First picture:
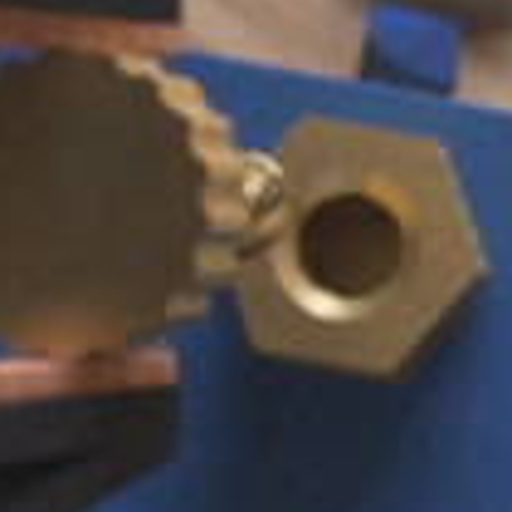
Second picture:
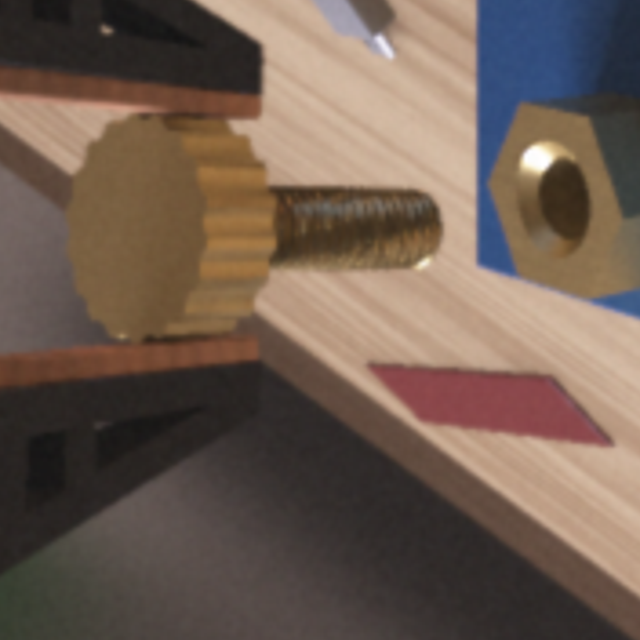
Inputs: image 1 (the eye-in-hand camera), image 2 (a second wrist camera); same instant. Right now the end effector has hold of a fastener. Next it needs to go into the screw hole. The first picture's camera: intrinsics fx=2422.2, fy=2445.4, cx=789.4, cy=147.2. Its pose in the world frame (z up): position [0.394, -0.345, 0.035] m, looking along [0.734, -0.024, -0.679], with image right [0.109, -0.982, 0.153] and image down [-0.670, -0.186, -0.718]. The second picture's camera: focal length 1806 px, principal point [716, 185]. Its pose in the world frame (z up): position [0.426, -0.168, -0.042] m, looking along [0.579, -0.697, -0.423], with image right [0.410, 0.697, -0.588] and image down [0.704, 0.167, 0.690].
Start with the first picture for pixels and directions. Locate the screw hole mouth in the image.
[346, 243]
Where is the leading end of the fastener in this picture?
[241, 204]
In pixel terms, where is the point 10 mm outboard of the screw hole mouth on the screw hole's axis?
[330, 226]
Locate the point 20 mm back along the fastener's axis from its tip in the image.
[137, 204]
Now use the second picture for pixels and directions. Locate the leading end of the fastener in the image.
[416, 228]
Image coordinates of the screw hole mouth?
[552, 200]
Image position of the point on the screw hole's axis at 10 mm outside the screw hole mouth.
[477, 212]
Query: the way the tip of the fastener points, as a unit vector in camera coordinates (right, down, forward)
[0.59, 0.02, 0.81]
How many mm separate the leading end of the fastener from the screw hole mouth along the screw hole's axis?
21 mm
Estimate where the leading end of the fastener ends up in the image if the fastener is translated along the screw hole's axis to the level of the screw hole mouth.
[583, 200]
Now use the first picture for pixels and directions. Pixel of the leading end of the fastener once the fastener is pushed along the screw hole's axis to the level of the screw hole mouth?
[284, 241]
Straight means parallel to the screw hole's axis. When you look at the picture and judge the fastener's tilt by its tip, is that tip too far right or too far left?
The tip is too far right.
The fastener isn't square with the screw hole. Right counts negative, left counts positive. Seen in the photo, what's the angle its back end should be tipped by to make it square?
-10°
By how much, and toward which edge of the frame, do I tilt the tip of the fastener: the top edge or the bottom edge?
8° toward the bottom edge
